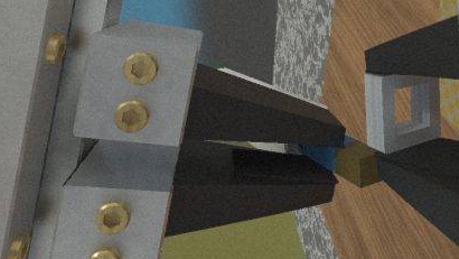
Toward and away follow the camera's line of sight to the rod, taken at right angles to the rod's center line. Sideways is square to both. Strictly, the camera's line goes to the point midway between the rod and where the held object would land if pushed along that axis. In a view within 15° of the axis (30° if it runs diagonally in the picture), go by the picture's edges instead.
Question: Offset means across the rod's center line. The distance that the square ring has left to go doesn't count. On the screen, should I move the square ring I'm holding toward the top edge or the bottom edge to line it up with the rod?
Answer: bottom
